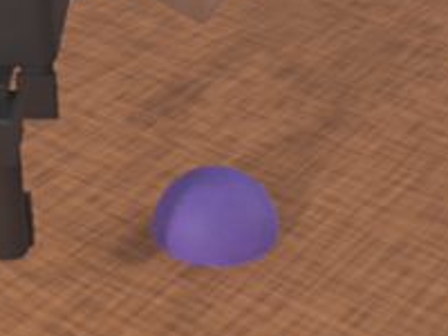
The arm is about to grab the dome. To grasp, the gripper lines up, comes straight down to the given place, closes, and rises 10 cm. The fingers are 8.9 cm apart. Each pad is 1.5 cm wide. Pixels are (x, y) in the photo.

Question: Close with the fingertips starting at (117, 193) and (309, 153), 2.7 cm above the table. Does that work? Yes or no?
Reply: No
